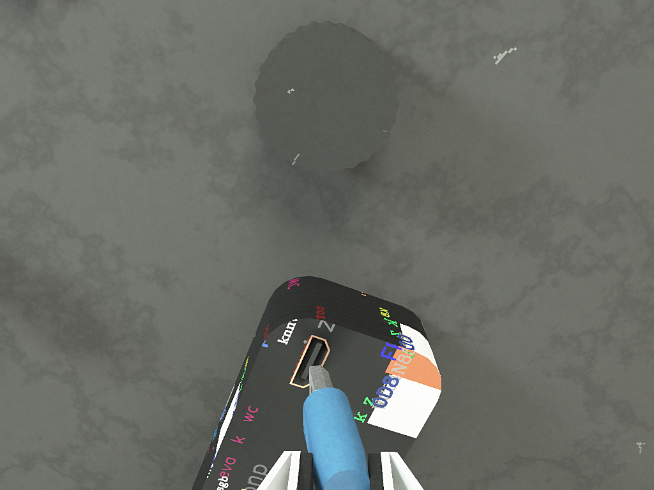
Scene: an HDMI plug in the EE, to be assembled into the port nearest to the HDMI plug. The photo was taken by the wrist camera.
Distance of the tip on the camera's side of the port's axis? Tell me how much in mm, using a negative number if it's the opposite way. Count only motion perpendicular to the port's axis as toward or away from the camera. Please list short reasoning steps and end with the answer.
Tip at [318, 389], port at [311, 363]
Gap along the axis ≈ 8.5 mm
Pushed straight in, it lands at [318, 368]
Its miss has a component of 4.9 px away from the camera
Scale that way ≈ 3.38 px/mm
Offset = 4.9 / 3.38 = 1.4 mm
=> -1.4
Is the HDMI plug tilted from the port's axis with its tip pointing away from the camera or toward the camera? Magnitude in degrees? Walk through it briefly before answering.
If it were straight, the HDMI plug would be seen about 37° from end-on
It's seen about 40° from end-on
Its rear end leans 40 - 37 = 3° away from the camera, so its tip points toward the camera
=> toward, 3 deg
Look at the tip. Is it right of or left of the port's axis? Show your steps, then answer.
Tip at [318, 389], port at [311, 363]
Gap along the axis ≈ 8.5 mm
Pushed straight in, it lands at [318, 368]
Its miss has a component of 7.0 px right
Scale that way ≈ 4.02 px/mm
Offset = 7.0 / 4.02 = 1.7 mm
=> right
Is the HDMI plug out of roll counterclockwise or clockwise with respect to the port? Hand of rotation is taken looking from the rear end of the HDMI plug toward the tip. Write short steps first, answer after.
Across its tip, its midline runs from [309, 390] to [328, 387]
Matched to the port, that would run from [309, 387] to [327, 390]
So it's rolled about 22° counterclockwise
=> counterclockwise
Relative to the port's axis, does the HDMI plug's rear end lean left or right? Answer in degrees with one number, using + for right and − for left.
+9
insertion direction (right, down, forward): [-0.02, -0.39, 0.92]
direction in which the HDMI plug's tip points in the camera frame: [-0.18, -0.42, 0.89]
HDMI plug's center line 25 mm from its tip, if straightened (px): [319, 467]
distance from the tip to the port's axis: 2.3 mm
